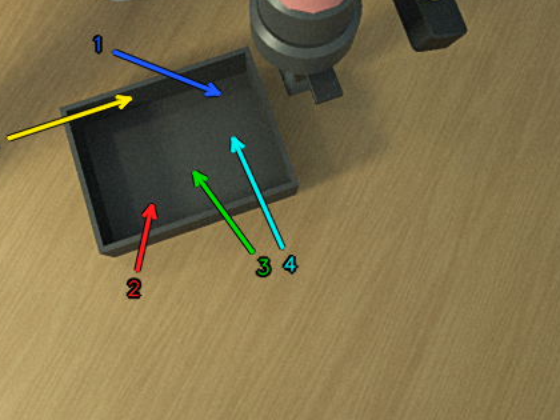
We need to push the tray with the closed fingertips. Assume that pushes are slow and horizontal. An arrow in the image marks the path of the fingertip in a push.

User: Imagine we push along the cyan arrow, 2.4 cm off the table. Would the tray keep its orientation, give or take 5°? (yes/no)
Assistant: no

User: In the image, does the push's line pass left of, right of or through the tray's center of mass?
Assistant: Right of it

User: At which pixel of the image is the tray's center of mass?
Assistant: (182, 154)

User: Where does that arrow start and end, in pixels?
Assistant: From (282, 247) to (233, 138)
